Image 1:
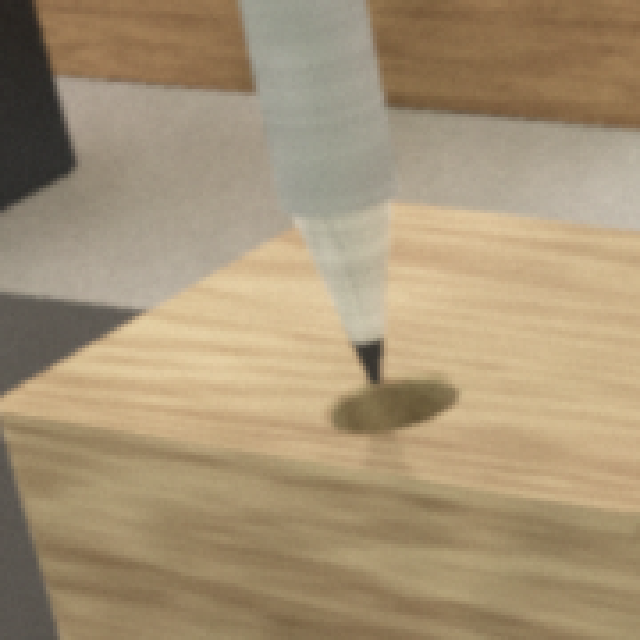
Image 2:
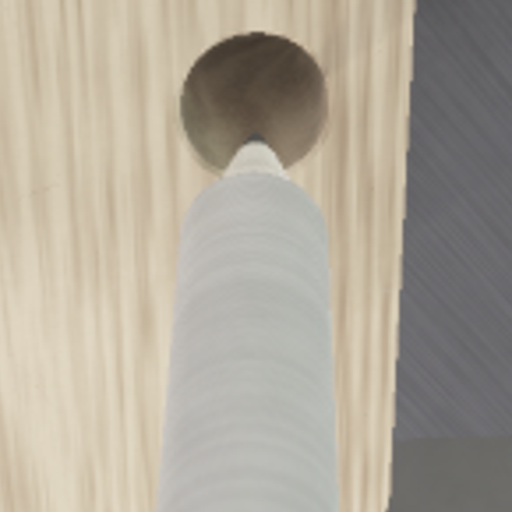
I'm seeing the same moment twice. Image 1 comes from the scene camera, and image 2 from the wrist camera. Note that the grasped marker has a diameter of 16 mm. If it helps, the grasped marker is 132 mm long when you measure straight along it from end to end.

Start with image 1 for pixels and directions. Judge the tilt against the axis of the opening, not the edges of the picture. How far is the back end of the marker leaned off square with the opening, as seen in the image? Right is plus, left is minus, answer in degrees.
2°

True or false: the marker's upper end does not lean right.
false

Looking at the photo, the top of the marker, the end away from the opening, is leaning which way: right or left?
right

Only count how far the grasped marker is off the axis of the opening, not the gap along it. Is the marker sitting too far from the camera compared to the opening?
Yes

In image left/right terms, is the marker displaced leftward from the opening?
Yes

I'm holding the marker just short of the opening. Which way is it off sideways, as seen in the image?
Left.

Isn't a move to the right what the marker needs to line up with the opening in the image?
Yes

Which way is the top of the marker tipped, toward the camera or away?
away
